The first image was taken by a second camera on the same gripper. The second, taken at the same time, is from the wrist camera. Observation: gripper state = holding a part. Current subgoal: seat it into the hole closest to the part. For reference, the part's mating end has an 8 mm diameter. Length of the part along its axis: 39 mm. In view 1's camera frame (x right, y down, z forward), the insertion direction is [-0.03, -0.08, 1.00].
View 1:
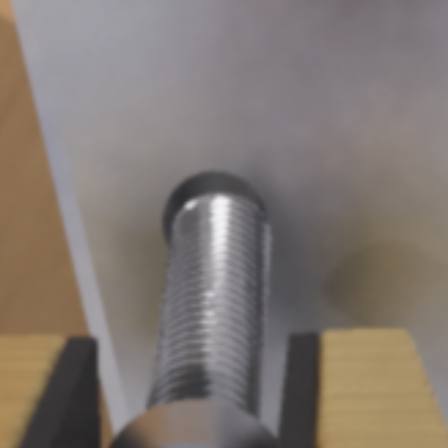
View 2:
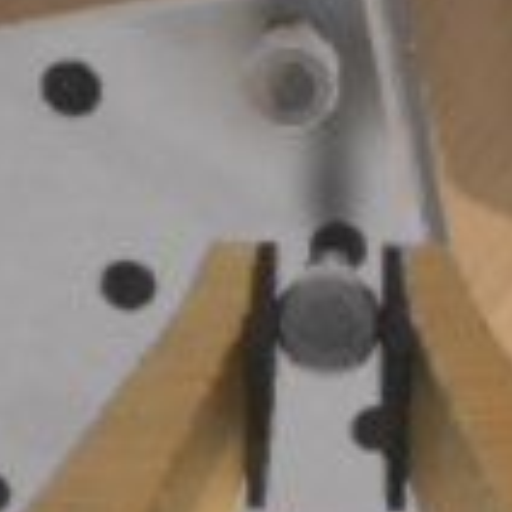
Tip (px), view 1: x=221, y=236
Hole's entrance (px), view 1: x=214, y=223
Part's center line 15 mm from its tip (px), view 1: x=211, y=334
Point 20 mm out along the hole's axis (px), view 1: x=196, y=258
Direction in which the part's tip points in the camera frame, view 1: [-0.04, -0.42, 0.91]
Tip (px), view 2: x=330, y=277
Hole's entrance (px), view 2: x=338, y=248
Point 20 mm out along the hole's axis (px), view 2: x=338, y=316
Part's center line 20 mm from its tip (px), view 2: x=329, y=298
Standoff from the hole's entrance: 9 mm
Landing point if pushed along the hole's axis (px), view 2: x=330, y=249
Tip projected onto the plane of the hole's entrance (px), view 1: x=228, y=221

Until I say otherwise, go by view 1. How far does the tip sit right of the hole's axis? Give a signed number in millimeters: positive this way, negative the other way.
1

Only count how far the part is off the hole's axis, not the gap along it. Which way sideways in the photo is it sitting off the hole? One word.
right

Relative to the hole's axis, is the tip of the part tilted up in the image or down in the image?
Up
